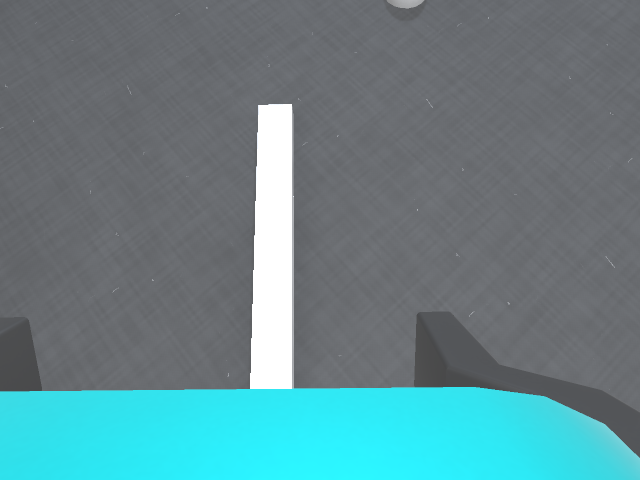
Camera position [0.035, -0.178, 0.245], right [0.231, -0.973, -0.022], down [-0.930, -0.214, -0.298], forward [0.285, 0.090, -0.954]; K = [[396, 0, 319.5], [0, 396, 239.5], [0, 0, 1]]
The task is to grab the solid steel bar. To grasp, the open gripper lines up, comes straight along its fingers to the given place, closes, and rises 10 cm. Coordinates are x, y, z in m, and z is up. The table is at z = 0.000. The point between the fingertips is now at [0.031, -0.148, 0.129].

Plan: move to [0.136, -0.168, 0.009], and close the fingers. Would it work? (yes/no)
no
